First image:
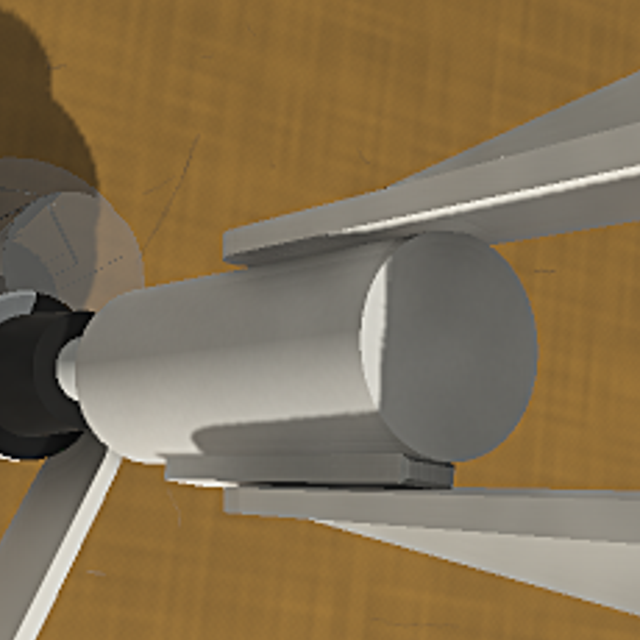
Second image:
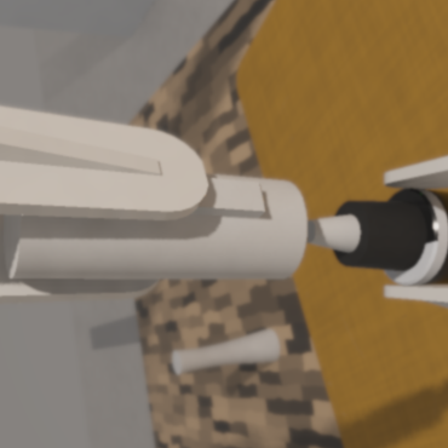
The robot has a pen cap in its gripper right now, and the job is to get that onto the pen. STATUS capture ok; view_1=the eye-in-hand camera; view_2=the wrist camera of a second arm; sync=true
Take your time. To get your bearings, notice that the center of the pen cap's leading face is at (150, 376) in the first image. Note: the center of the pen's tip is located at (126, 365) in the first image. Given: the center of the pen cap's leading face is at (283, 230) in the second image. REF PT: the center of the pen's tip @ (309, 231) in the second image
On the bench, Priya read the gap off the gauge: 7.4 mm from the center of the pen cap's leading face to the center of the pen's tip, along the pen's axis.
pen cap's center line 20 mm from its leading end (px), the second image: (186, 225)
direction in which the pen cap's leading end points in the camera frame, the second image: [0.84, 0.01, 0.54]
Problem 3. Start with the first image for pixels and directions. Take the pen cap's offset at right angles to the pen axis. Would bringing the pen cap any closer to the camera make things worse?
Yes
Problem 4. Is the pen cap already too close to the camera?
Yes
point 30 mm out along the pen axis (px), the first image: (278, 349)
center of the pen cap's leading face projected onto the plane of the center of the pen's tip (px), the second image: (314, 231)
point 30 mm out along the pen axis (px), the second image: (169, 224)
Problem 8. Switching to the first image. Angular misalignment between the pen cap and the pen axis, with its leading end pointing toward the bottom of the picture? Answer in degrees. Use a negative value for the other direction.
0
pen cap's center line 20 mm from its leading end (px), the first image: (253, 365)
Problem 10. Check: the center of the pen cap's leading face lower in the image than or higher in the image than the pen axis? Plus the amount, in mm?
1.5 mm lower
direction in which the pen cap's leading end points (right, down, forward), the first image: [-0.49, 0.03, 0.87]
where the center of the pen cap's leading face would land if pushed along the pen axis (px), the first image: (117, 379)
